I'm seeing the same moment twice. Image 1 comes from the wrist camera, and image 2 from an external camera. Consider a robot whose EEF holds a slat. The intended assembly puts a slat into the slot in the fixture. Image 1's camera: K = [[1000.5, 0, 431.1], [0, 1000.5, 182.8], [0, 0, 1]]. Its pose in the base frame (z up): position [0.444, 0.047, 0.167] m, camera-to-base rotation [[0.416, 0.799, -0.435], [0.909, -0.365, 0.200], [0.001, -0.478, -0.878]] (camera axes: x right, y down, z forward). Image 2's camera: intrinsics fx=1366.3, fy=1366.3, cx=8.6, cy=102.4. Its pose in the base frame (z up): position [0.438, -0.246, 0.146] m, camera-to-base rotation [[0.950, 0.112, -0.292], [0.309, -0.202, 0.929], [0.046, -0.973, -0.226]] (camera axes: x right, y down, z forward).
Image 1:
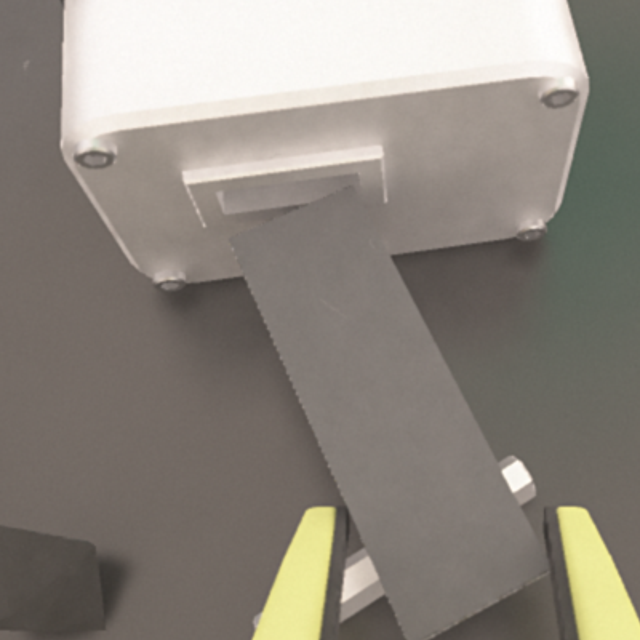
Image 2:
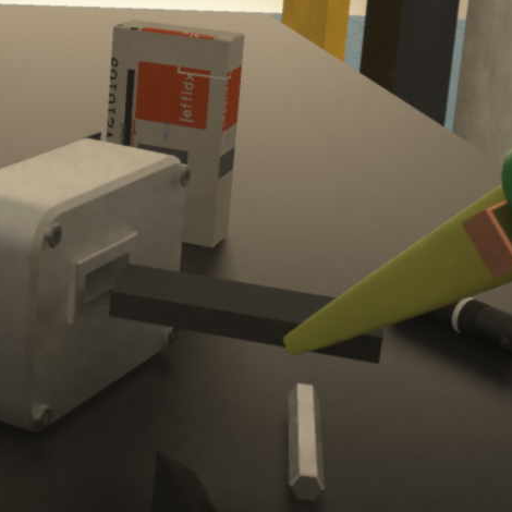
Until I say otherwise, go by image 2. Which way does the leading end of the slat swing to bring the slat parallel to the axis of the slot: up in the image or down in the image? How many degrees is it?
5.2 degrees up
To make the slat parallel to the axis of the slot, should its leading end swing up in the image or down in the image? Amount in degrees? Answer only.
5.2 degrees up
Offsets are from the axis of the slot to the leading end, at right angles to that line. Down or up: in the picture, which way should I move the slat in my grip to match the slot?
up
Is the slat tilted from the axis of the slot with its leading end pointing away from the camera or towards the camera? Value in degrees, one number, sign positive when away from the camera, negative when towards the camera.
-17.1
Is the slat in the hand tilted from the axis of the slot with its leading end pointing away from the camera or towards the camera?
towards
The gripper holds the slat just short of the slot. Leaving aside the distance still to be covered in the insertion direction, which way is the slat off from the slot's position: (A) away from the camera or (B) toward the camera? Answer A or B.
A
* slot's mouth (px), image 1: (290, 194)
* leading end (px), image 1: (293, 219)
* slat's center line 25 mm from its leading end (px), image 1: (362, 362)
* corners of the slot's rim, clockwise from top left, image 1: (215, 192), (358, 172), (361, 195), (224, 214)
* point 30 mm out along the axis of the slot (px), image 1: (309, 384)
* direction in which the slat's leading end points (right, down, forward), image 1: [-0.45, -0.80, 0.40]
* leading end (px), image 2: (118, 289)
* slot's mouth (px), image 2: (107, 277)
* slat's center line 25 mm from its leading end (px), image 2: (223, 306)
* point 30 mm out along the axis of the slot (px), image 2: (221, 307)
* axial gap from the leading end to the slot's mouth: 3.2 mm
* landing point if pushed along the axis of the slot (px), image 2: (106, 285)
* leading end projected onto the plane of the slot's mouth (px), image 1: (291, 200)
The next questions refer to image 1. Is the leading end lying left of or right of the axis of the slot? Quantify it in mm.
0.0 mm
